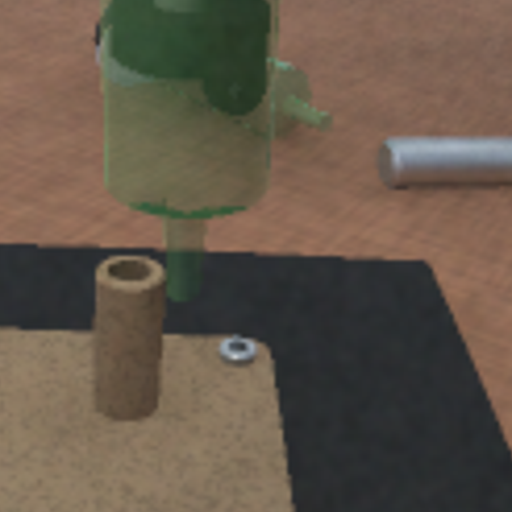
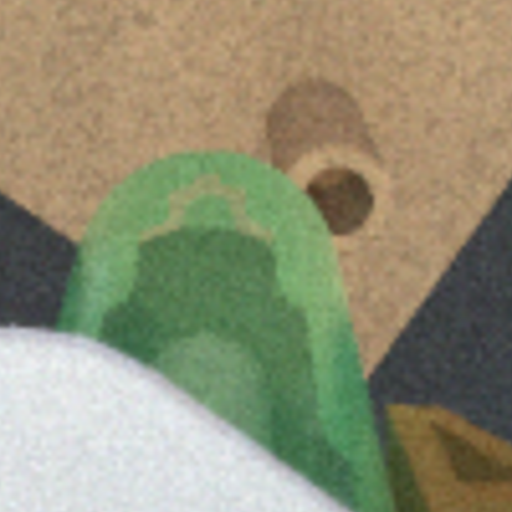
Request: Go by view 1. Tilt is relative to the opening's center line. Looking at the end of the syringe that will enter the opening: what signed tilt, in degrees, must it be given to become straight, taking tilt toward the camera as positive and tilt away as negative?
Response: 3°
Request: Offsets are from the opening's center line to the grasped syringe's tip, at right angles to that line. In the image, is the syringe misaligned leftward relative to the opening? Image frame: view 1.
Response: No
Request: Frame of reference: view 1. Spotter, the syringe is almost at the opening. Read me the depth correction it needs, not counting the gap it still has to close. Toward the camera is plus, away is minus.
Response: -8.4 mm
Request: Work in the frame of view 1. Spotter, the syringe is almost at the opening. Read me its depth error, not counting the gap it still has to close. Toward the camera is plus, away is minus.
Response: +8.4 mm
